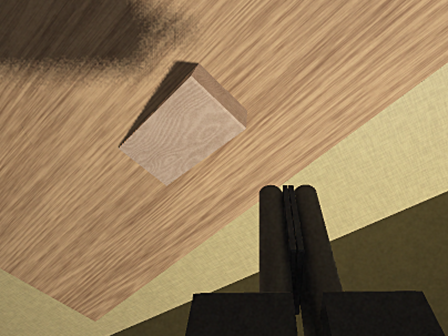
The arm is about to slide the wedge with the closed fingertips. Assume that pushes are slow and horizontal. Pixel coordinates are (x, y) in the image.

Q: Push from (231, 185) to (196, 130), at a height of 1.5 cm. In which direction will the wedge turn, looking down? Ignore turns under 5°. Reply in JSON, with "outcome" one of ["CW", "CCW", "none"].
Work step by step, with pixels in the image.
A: In the image, it goes mostly up.
The center of mass is at (190, 123).
The push's line passes through the center of mass.
Pushing up, through the center of mass, slides it with almost no turn.
Answer: {"outcome": "none"}
